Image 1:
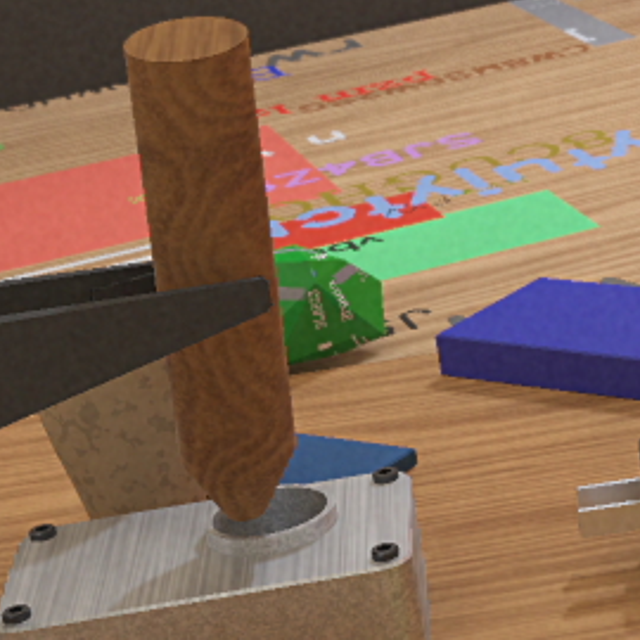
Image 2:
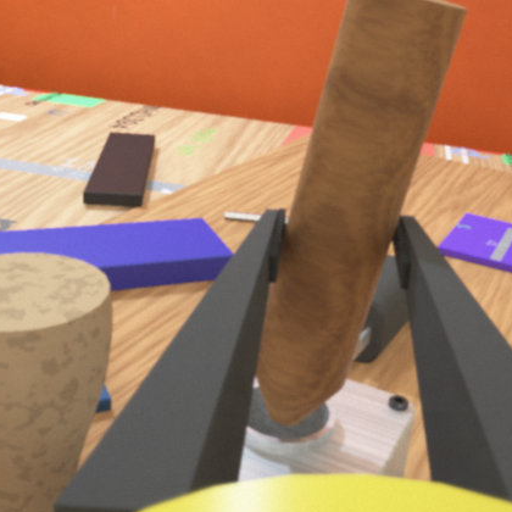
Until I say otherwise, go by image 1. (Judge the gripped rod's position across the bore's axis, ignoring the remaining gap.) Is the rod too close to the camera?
Yes.

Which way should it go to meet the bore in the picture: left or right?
Right

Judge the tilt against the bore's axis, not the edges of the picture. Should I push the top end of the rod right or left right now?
Left

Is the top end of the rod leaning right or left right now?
Right

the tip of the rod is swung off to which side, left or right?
left

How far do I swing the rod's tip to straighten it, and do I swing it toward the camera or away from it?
9°, toward the camera
